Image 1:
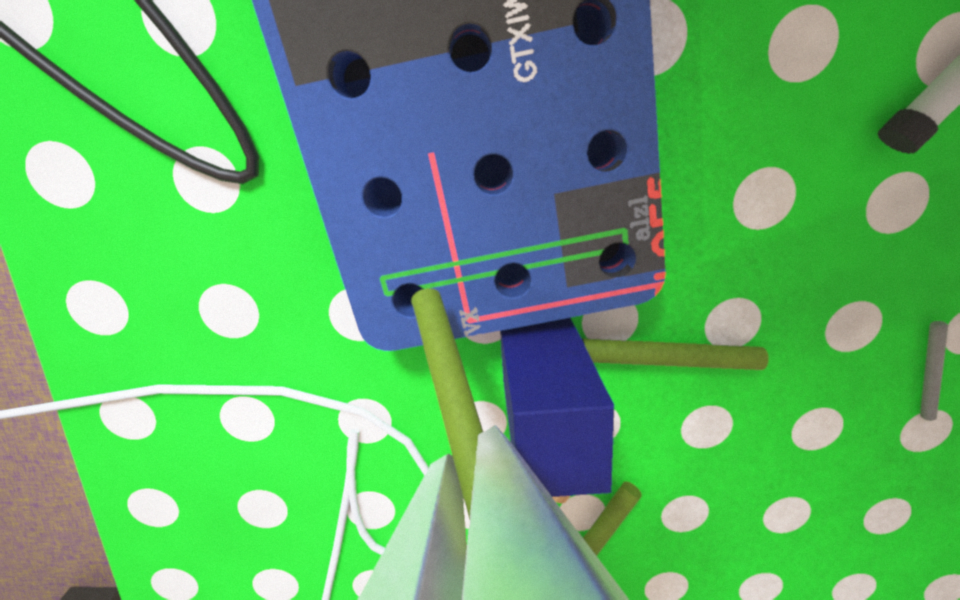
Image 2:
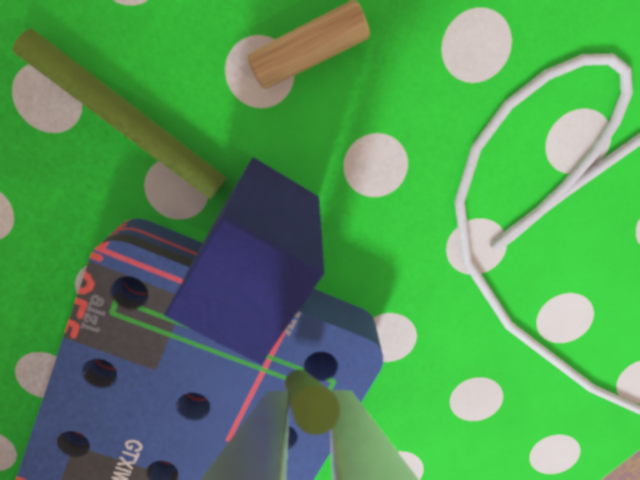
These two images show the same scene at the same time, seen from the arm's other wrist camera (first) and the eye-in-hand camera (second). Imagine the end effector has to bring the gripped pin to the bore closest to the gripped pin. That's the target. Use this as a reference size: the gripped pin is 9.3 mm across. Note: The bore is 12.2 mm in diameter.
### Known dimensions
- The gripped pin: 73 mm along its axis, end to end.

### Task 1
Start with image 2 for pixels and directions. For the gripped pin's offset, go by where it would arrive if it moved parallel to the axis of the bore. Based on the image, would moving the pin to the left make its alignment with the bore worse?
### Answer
Yes
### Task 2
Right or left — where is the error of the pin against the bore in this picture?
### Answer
Left
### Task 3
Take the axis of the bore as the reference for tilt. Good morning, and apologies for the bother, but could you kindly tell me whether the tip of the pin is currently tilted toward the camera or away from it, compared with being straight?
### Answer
Away
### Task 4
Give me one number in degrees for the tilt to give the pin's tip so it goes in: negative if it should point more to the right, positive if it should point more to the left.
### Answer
-4.0°
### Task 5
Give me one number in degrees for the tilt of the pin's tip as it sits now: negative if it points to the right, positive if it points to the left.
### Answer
+4.0°
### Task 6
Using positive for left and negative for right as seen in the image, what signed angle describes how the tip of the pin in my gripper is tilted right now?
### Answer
4.0°
